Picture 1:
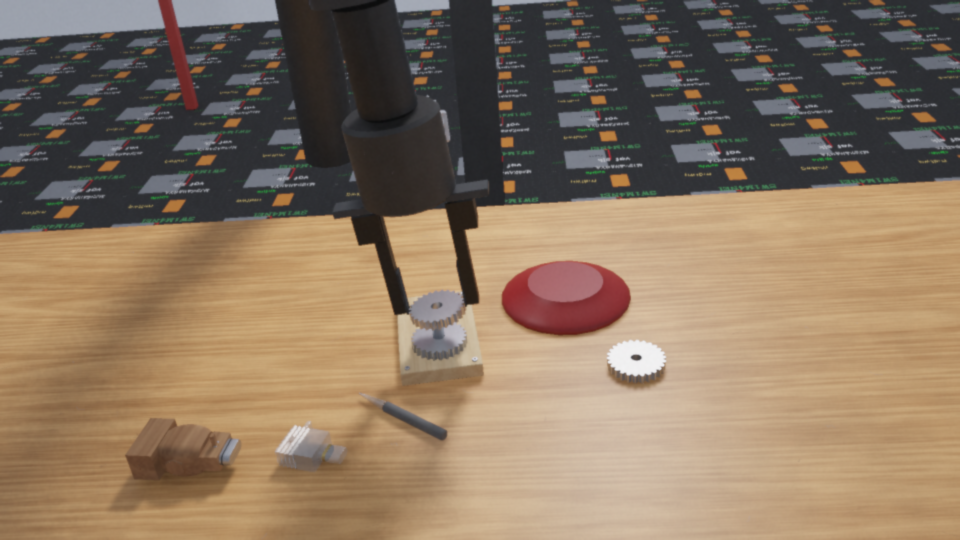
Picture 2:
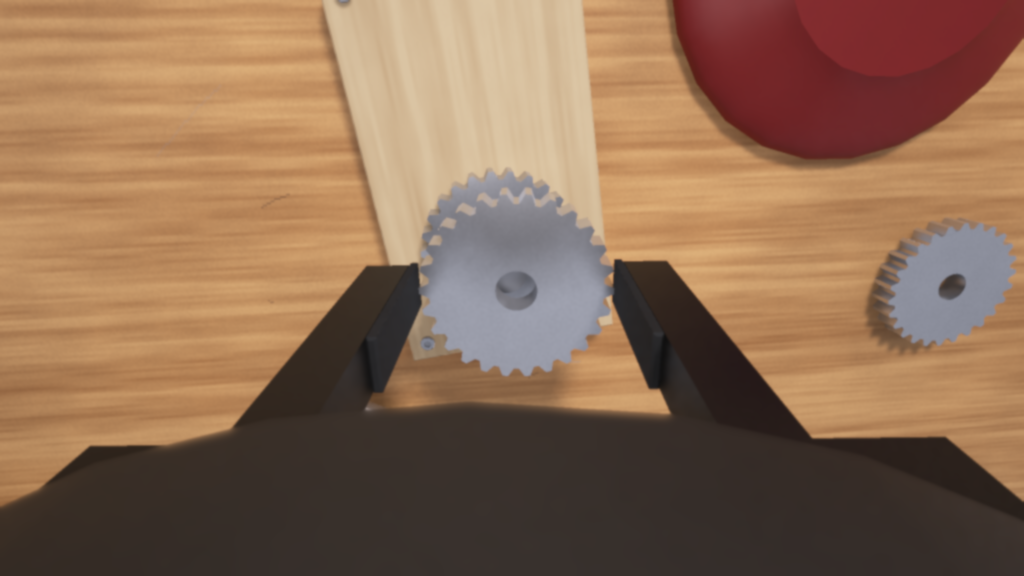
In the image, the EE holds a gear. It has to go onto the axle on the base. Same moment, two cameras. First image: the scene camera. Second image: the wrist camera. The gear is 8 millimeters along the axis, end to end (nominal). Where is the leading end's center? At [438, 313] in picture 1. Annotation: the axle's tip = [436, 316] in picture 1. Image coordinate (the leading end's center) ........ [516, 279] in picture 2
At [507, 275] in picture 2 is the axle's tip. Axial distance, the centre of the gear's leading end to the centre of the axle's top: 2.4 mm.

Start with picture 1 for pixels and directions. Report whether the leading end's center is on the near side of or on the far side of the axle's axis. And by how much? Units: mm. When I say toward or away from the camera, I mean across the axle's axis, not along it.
Near side, 0.6 mm
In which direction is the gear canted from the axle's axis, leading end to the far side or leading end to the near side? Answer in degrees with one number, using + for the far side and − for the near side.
-0.7
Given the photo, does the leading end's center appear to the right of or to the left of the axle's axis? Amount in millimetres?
Right, 1.9 mm
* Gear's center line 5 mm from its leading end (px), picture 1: [437, 308]
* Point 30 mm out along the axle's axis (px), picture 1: [432, 283]
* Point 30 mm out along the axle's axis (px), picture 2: [520, 329]
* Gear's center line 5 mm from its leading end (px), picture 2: [516, 287]
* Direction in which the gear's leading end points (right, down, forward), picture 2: [0.01, -0.36, 0.93]
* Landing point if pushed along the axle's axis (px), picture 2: [515, 275]
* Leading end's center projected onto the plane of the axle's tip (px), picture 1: [438, 316]
